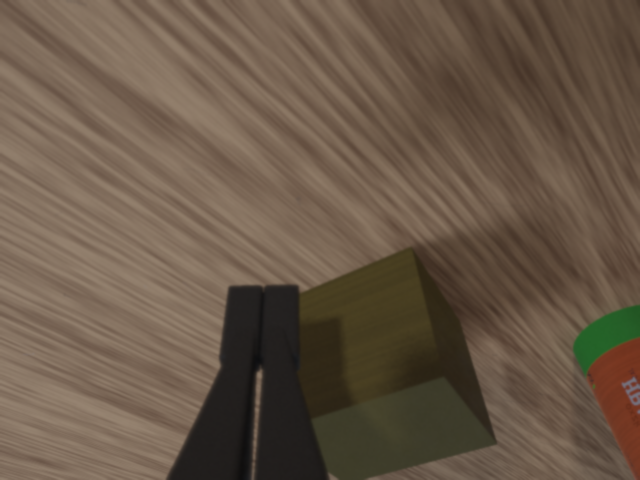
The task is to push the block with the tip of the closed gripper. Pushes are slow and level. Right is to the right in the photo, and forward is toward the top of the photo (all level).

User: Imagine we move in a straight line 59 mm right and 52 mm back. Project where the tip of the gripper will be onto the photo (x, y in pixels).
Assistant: (449, 386)

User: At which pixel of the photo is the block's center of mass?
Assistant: (377, 369)

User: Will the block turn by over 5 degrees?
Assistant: Yes

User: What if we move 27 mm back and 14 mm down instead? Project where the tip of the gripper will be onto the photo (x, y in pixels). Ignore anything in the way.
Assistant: (272, 315)

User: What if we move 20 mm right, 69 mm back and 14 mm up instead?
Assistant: (336, 455)
